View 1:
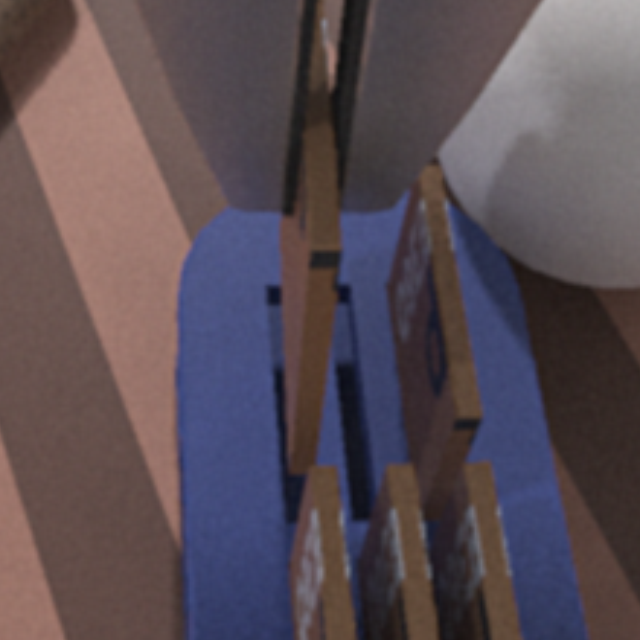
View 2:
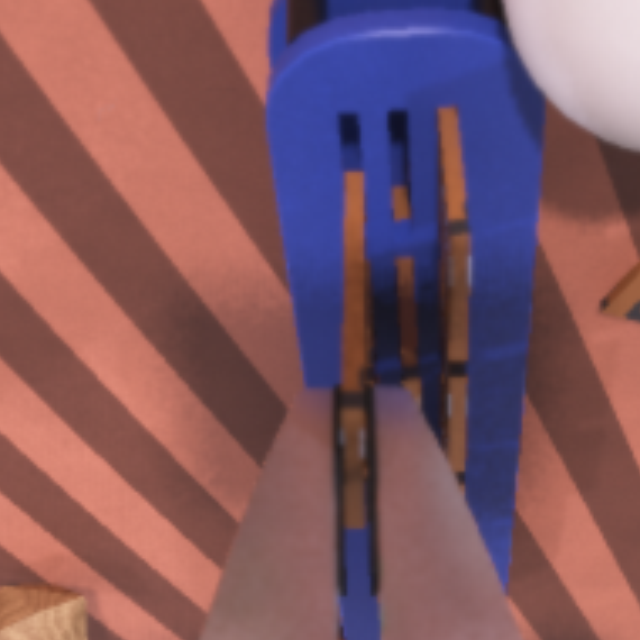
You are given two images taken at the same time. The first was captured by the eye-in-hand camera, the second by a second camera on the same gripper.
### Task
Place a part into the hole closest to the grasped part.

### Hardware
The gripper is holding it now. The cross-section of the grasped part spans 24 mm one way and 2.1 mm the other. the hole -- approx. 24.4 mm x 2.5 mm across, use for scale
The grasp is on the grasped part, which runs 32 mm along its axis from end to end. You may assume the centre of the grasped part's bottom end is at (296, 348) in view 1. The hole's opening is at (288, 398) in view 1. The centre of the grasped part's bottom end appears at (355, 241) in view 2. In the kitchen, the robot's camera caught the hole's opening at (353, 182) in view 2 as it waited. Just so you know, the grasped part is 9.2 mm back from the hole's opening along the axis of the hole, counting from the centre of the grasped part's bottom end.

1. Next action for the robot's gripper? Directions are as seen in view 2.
Roll the part 2° counterclockwise, as seen from its tail end. Then slide it straight in.
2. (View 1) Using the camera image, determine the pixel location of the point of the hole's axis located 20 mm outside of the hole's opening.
(306, 281)
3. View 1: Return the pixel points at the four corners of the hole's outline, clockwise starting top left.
(265, 285), (290, 284), (313, 523), (284, 524)
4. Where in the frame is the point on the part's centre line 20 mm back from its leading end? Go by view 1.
(308, 210)
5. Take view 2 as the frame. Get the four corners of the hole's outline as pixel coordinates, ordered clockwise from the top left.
(337, 113), (358, 112), (368, 243), (349, 244)
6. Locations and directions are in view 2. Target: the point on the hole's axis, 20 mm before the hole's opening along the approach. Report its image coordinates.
(358, 314)
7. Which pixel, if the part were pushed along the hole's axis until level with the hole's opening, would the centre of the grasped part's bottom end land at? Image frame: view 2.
(353, 182)
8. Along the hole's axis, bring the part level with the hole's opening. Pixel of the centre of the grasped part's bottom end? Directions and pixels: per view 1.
(288, 399)
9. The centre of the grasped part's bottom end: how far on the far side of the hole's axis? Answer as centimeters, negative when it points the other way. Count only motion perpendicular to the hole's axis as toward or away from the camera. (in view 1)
0.0
